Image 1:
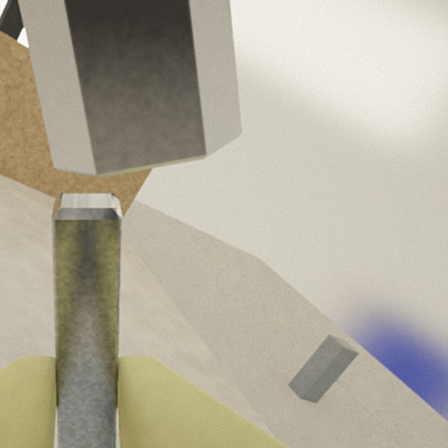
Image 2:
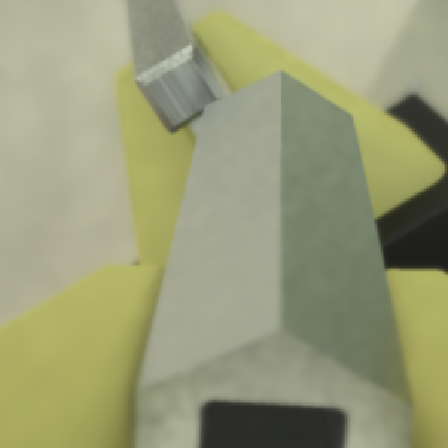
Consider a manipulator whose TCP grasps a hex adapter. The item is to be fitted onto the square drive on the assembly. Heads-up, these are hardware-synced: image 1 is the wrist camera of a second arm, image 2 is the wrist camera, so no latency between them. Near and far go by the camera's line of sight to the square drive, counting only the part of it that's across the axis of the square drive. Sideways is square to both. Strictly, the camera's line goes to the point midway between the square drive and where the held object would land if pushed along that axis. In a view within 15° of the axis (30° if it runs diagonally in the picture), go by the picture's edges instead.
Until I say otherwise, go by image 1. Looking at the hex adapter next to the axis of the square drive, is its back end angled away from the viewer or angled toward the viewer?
away
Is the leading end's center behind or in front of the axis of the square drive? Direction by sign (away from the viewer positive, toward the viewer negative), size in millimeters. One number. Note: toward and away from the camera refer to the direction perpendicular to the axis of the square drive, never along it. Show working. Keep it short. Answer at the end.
Image 1: leading end at x=146, y=154, square drive at x=86, y=200
Image 2: leading end at x=276, y=148, square drive at x=182, y=92
Let g be the gap along the axis, d the offset away from image 1's camera, and s the offset to the right in image 1
s ≈ 4.9 mm
In image 1 it looks 3.5 mm out along the axis: 0.96 g + 0.28 d - 0.01 s = 3.5
In image 2 it looks 7.0 mm out along the axis: 0.29 g - 0.94 d - 0.2 s = 7.0
Solving: g = 5.7 mm, d = -6.7 mm
Answer: -6.7
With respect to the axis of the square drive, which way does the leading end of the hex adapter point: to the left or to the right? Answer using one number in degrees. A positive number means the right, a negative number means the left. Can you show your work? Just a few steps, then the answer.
Leading end at x=146, y=154
10 mm back along its center line: x=125, y=13
If it were straight, that would be at x=152, y=9
The difference has a component of 27.4 px to the left
At about 14.39 px/mm, that's 27.4 / 14.39 = 1.9 mm
Its back end leans asin(1.9 / 10) = 11° that way, so its leading end points to the right
Answer: 11
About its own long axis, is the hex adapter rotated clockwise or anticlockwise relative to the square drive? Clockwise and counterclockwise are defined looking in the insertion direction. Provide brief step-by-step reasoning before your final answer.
Across its leading end, its midline runs from x=80, y=159 to x=226, y=147
Matched to the square drive, that would run from x=66, y=169 to x=228, y=138
So it's rolled about 33° clockwise
Answer: clockwise
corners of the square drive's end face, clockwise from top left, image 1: x=60, y=192, x=113, y=192, x=116, y=208, x=57, y=208
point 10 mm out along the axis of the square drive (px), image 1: x=86, y=88
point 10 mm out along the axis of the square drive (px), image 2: x=193, y=126
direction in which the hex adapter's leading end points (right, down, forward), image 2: [0.03, -0.31, 0.95]
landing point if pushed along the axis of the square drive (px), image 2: x=264, y=128
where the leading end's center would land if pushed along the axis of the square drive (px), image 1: x=143, y=224
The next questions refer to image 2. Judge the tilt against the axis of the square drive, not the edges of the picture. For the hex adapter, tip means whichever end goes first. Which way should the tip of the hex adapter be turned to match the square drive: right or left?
Left
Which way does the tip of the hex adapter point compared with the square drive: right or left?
Right
